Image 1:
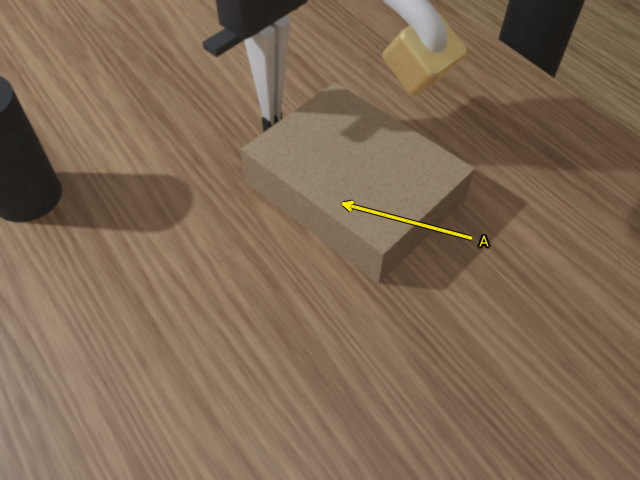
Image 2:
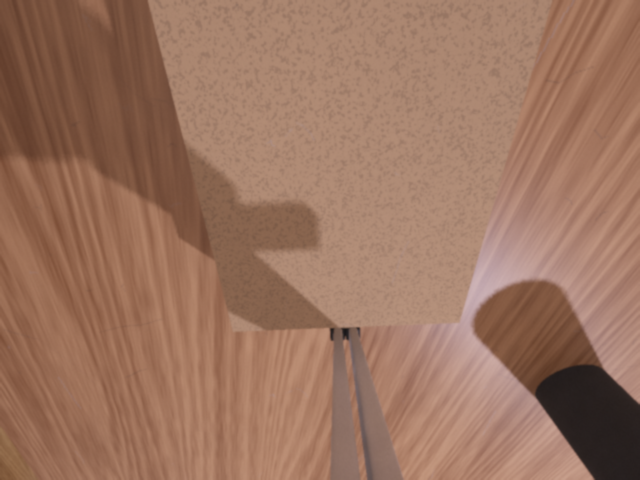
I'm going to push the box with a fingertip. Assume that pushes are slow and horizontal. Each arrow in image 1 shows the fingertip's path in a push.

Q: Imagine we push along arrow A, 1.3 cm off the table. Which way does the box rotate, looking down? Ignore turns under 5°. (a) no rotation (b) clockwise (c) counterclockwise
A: b
